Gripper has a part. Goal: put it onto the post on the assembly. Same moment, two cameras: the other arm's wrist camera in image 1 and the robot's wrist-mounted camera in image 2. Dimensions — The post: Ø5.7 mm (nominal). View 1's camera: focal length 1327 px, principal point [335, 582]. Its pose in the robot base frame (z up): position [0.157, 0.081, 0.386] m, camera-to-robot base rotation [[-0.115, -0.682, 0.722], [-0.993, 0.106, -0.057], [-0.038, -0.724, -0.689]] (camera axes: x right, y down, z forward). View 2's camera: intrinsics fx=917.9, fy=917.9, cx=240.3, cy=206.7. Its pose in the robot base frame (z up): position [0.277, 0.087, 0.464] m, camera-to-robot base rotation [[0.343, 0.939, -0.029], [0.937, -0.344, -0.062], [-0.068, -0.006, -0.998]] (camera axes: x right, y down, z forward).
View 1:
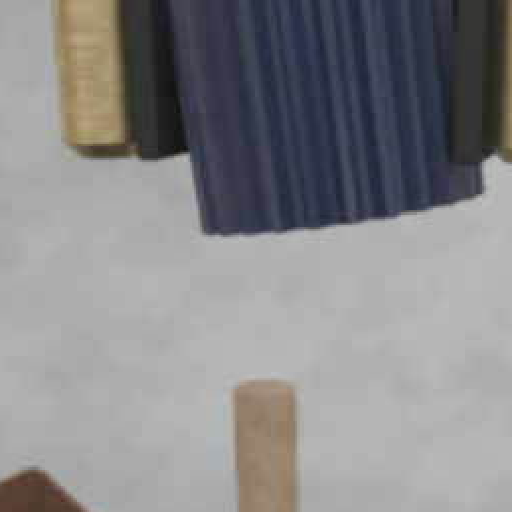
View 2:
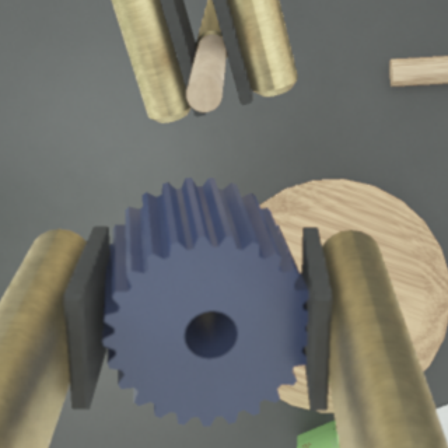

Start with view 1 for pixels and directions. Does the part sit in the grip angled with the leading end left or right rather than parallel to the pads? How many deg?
Right, 7.6°

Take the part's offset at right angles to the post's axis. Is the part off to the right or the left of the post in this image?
The right

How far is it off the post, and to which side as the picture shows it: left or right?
8 mm to the right

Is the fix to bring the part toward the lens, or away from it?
Toward the lens, 23 mm.

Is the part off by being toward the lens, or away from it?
Away from the lens, 23 mm.

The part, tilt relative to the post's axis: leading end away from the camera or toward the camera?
Toward

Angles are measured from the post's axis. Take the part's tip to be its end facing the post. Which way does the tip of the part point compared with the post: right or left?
Right

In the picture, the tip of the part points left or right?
right

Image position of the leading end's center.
[343, 211]

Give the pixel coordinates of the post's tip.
[264, 387]

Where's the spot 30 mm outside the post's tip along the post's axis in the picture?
[254, 17]

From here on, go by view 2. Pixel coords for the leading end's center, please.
[196, 263]

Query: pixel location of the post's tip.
[204, 94]

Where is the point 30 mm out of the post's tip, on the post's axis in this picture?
[194, 150]

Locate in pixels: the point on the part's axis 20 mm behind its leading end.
[208, 322]

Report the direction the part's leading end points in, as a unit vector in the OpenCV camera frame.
[-0.13, -0.35, 0.93]

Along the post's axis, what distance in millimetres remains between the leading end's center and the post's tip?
12 mm

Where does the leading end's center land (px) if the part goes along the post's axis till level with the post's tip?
[200, 233]

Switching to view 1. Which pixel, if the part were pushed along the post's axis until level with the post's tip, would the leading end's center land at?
[343, 333]

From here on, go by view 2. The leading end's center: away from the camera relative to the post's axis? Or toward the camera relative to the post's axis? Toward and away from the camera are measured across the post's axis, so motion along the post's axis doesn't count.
Away

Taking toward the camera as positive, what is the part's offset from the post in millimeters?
-24 mm
